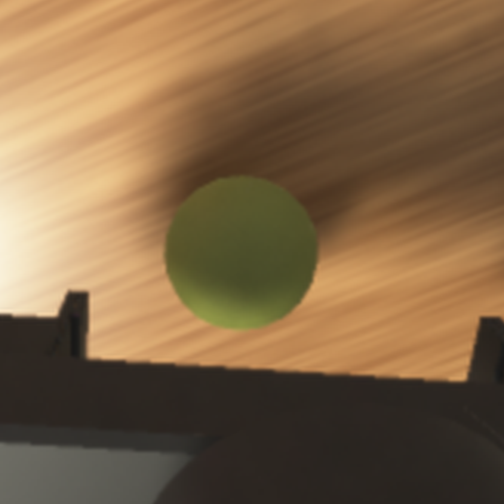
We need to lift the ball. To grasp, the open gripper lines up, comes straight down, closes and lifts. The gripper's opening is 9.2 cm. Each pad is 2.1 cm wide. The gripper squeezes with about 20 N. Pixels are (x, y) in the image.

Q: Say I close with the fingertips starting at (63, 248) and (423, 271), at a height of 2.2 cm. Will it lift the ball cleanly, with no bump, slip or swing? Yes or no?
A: Yes
